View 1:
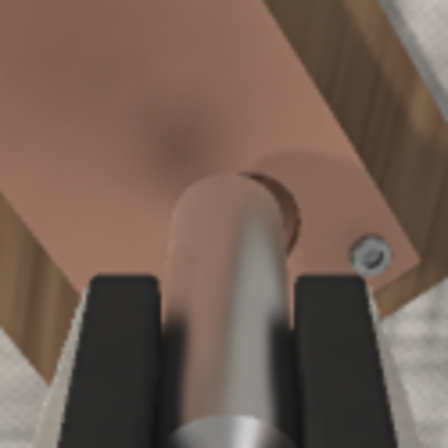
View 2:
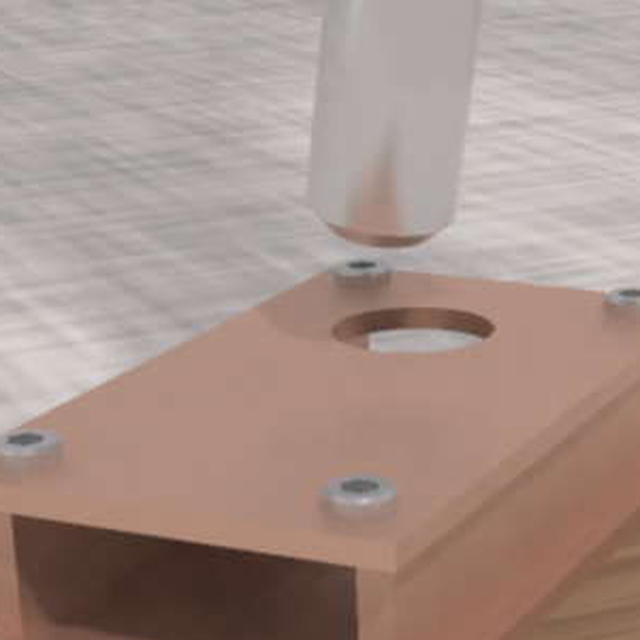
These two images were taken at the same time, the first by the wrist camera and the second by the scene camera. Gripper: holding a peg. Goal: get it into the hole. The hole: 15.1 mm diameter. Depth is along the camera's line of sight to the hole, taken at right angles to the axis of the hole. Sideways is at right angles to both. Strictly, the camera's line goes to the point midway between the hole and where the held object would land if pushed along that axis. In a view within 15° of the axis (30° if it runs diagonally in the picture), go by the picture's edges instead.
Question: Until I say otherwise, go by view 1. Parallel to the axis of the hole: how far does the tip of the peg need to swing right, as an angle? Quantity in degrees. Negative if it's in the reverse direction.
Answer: -11
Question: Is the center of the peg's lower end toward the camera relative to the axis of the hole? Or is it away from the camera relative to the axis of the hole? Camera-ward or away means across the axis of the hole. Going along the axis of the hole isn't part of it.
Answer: Toward
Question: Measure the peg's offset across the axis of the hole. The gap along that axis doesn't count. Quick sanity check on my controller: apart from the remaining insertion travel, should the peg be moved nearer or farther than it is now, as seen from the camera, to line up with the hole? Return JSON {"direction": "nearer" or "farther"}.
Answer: {"direction": "farther"}
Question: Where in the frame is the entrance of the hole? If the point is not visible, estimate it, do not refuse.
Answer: (243,227)
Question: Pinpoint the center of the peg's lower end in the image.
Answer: (227,218)
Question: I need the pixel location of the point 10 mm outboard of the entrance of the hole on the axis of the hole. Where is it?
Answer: (261,258)
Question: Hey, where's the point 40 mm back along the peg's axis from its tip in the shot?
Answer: (227,392)
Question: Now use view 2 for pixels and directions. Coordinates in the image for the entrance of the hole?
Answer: (413,329)
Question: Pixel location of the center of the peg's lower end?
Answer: (378,226)
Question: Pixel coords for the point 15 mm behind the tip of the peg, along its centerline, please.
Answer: (396,62)
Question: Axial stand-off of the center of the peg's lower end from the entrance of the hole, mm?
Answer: 11.4 mm
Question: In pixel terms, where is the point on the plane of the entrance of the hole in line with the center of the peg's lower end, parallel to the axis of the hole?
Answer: (382,352)
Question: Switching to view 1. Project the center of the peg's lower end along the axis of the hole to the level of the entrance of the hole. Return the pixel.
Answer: (208,185)
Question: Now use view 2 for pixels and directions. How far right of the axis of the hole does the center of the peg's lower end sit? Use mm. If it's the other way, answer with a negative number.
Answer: -2.8
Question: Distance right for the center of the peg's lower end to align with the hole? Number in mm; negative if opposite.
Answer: 2.8
